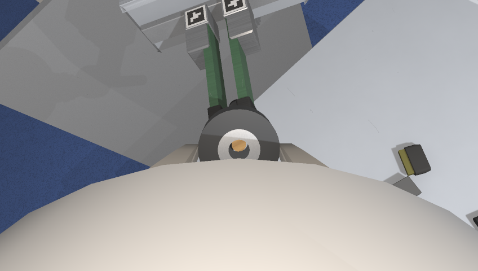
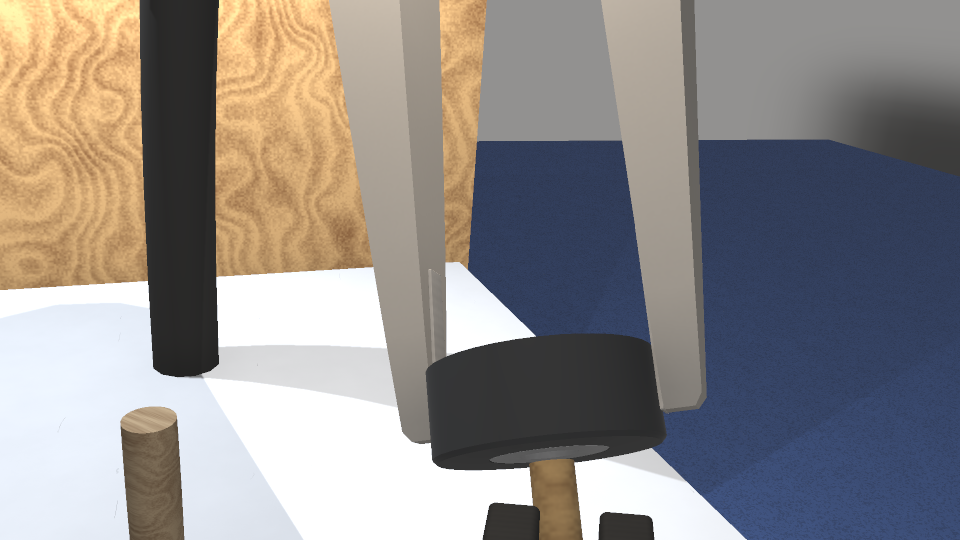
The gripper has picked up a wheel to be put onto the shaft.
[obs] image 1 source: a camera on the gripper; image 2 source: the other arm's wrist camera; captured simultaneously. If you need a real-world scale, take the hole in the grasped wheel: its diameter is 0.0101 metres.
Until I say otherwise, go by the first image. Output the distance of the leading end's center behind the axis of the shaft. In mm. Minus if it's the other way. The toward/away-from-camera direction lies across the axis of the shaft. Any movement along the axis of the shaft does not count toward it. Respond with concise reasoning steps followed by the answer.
The first image: leading end at [238, 142], shaft at [238, 144]
The second image: leading end at [549, 454], shaft at [551, 462]
Let g be the gap along the axis, d the offset away from the first image's camera, and s the offset to the right in the first image
s ≈ -0.2 mm
In the first image it looks -1.3 mm out along the axis: 0.26 g + 0.96 d = -1.3
In the second image it looks 1.2 mm out along the axis: 0.99 g - 0.1 d - 0.03 s = 1.2
Solving: g = 1.0 mm, d = -1.6 mm
=> -1.6
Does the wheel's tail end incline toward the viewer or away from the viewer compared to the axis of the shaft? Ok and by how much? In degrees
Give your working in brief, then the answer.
Leading end at [238, 142]
10 mm back along its center line: [238, 147]
If it were straight, that would be at [238, 147]
The difference has a component of 0.3 px toward the viewer
At about 1.96 px/mm, that's 0.3 / 1.96 = 0.2 mm
Its tail end leans asin(0.2 / 10) = 1° that way, so its leading end points away from the viewer
=> toward, 1°
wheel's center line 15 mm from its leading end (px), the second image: [538, 366]
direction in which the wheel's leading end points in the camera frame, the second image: [0.09, 0.94, -0.32]
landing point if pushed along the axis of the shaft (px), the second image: [550, 461]
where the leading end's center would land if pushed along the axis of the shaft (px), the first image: [238, 141]
